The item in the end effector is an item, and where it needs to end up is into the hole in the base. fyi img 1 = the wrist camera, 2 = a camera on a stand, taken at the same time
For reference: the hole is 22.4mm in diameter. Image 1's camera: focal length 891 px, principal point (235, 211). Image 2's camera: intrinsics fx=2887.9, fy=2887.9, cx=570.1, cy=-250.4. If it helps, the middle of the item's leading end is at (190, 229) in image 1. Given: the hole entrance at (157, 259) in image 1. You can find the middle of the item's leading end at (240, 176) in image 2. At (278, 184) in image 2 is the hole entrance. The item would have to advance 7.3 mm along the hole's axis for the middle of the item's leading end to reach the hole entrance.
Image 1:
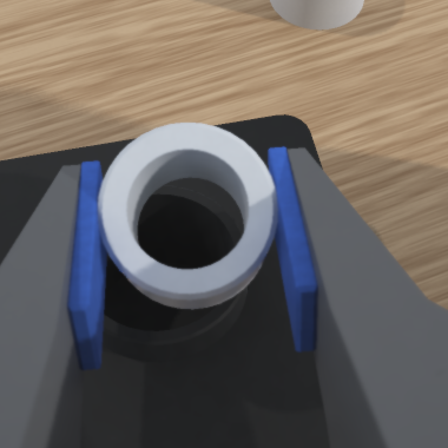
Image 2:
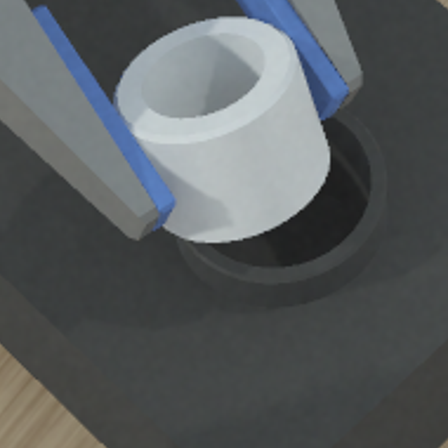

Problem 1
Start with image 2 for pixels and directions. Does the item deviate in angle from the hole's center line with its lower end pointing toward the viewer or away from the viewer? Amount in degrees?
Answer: 20° toward
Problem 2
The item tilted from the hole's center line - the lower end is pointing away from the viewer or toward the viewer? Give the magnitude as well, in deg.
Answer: 20° toward
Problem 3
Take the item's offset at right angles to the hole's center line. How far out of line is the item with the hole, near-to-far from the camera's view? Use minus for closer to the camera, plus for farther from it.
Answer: -2.5 mm
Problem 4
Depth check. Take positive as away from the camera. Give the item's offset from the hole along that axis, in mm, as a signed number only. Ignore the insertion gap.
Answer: -2.5
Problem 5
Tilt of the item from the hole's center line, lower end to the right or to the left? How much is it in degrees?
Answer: 9° right
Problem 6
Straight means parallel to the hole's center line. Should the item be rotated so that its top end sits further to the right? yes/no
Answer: yes
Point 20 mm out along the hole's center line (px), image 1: (148, 180)
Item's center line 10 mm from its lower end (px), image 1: (189, 217)
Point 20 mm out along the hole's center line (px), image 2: (266, 96)
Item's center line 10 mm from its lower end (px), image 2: (217, 113)
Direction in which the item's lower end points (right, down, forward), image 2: [0.21, 0.81, 0.54]
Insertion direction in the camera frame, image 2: [-0.01, 0.62, 0.79]
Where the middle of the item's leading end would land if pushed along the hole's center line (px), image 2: (245, 207)
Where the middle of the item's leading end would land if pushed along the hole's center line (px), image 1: (192, 256)
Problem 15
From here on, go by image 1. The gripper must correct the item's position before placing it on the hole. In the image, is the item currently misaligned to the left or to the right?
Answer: To the right
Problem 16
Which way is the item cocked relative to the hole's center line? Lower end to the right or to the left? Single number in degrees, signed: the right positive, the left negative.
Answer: 2
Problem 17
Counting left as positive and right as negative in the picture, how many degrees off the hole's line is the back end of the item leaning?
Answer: 2°
